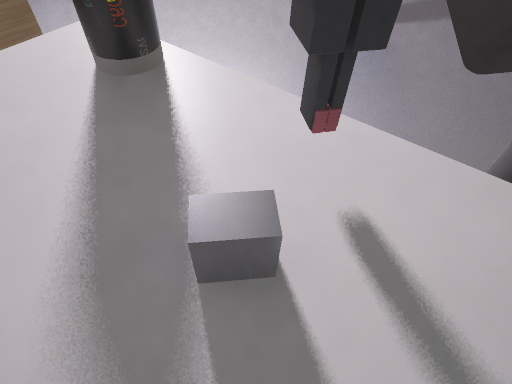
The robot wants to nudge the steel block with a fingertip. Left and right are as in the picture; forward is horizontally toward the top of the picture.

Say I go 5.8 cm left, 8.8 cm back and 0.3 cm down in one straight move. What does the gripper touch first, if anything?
The steel block
